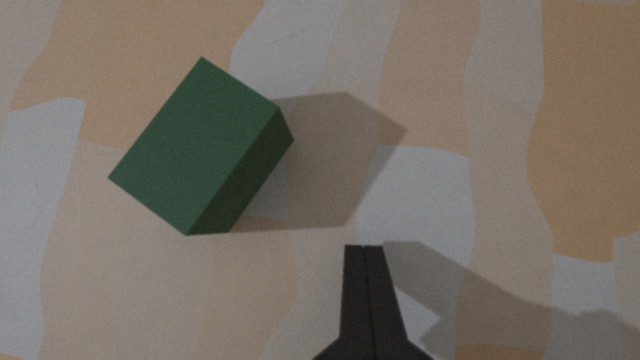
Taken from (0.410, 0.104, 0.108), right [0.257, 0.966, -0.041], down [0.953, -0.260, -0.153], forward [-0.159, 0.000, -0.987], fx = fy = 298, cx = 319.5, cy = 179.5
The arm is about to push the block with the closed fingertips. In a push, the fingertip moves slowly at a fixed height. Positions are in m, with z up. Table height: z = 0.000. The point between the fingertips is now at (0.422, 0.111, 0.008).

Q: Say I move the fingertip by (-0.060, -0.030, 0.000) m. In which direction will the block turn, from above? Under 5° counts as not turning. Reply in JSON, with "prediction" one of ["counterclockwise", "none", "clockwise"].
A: {"prediction": "counterclockwise"}
